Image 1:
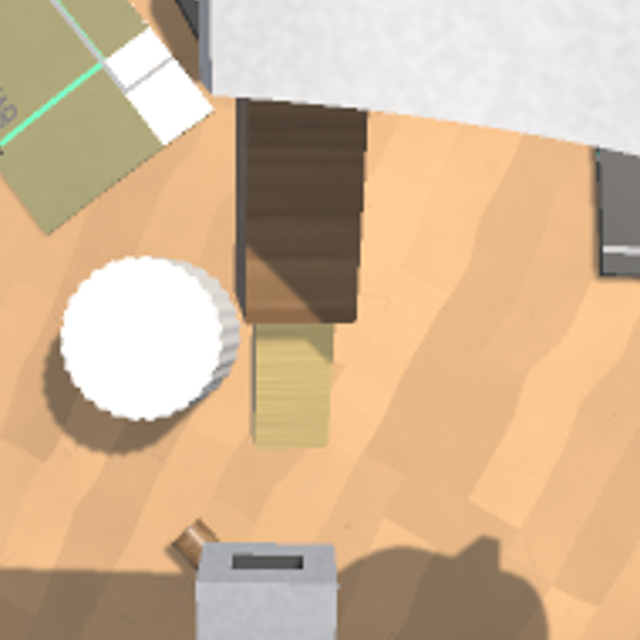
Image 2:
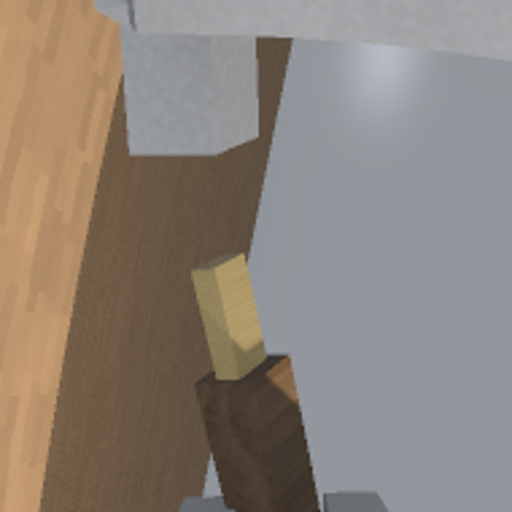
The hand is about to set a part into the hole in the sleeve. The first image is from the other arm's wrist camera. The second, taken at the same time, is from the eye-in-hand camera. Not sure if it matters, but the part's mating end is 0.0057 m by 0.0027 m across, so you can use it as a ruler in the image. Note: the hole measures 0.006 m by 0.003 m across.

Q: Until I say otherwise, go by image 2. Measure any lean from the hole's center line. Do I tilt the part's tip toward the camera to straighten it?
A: Yes.
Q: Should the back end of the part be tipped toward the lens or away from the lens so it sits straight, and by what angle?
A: Away from the lens, 6°
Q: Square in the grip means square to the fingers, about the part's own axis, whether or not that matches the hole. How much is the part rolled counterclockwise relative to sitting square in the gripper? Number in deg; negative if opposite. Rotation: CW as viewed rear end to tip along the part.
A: 30
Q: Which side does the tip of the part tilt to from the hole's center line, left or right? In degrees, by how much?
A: 10 deg left
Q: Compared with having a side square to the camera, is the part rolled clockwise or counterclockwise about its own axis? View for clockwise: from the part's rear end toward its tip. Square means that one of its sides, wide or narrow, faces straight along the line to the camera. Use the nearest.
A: Counterclockwise
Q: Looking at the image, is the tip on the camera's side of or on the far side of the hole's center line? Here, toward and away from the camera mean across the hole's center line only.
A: Camera's side
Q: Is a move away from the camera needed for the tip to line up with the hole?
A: Yes
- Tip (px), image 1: x=288, y=440
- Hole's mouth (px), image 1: x=267, y=562
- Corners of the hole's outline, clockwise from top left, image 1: x=233, y=554, x=303, y=555, x=303, y=570, x=231, y=568
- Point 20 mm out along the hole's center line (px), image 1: x=268, y=328
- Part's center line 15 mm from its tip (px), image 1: x=295, y=259
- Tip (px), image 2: x=217, y=261
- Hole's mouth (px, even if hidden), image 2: x=196, y=144
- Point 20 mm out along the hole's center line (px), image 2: x=207, y=334
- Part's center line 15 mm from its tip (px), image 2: x=249, y=401
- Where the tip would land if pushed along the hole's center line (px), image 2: x=212, y=147
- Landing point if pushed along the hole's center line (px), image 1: x=286, y=573
